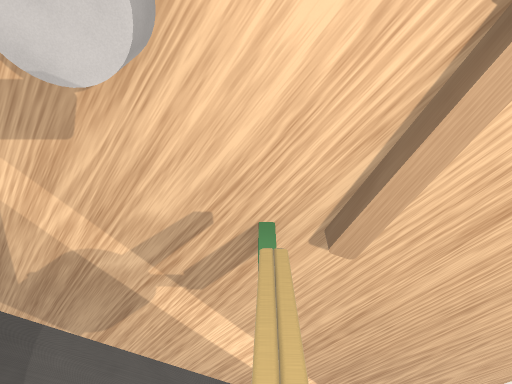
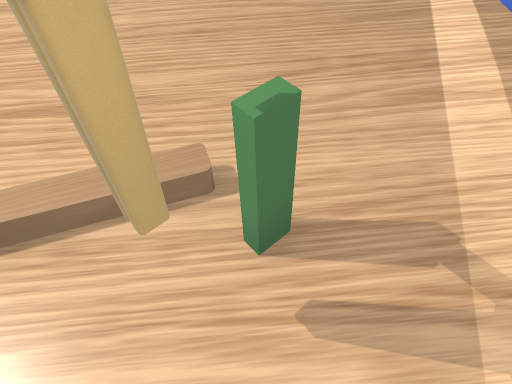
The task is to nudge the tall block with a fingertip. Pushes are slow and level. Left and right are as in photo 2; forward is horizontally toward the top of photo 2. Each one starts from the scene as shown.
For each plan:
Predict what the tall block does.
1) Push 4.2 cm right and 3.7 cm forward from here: It starts to tip over.
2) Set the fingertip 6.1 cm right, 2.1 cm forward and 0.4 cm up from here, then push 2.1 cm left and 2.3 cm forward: It starts to tip over.
